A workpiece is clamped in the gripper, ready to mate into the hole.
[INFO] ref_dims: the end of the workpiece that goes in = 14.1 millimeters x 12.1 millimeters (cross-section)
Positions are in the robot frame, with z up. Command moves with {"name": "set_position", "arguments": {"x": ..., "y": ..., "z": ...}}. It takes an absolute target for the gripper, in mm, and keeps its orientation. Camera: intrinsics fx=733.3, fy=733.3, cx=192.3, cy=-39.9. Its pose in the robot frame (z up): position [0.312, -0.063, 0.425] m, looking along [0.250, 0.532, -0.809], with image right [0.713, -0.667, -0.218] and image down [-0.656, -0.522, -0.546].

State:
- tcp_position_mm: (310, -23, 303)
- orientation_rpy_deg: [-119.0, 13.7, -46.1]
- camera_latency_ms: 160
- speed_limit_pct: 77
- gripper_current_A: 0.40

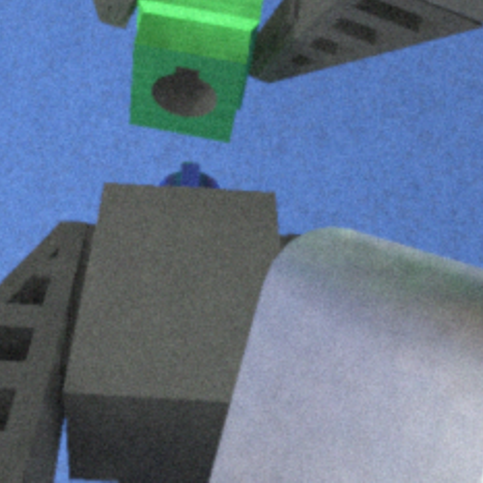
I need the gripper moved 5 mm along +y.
{"name": "set_position", "arguments": {"x": 310, "y": -18, "z": 303}}

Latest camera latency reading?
160 ms
